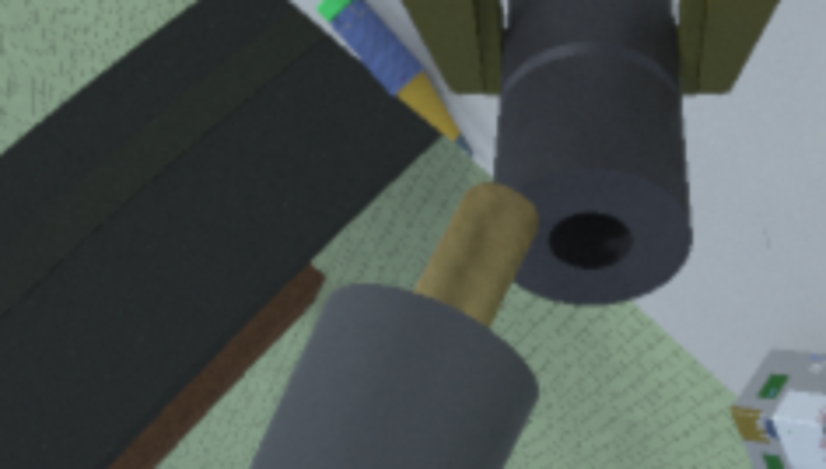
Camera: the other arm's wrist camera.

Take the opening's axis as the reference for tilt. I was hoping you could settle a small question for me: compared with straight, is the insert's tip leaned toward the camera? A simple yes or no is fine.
Yes
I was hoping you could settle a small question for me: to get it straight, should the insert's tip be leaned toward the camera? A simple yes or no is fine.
No
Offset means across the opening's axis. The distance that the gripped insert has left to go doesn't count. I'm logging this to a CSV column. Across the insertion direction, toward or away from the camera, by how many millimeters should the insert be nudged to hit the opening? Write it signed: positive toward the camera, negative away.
-9
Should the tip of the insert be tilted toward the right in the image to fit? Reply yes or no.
no
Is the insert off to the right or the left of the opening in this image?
The left
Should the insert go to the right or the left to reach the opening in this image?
The right
